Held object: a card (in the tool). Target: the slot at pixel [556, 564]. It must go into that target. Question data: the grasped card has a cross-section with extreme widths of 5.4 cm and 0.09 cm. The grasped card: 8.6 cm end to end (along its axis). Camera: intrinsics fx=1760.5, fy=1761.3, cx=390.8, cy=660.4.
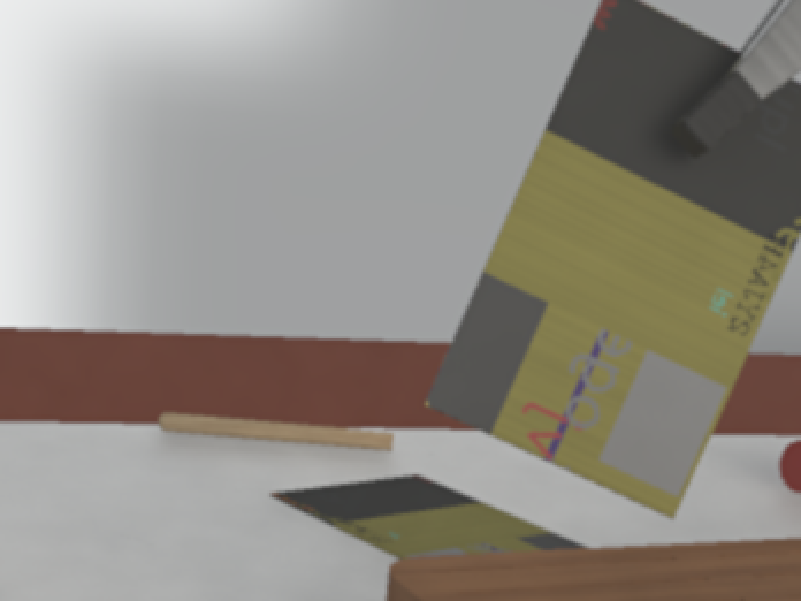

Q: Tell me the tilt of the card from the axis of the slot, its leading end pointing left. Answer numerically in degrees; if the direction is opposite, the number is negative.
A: 16

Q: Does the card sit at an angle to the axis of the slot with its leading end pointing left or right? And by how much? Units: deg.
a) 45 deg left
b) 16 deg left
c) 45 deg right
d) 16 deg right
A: b

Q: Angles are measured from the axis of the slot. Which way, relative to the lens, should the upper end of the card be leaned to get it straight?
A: Toward the lens

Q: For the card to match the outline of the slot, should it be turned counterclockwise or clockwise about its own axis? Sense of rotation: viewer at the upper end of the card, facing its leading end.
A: counterclockwise

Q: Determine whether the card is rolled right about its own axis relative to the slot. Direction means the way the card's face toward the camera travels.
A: no

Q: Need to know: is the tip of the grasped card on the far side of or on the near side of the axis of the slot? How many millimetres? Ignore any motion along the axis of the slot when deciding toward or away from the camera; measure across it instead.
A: far side, 6 mm

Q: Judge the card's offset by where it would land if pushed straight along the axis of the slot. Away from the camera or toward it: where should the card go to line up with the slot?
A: Toward it
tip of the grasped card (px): (550, 463)
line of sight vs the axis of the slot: 72 deg
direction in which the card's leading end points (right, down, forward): [-0.40, 0.91, 0.04]
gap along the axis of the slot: 18 mm
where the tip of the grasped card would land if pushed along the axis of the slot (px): (538, 552)
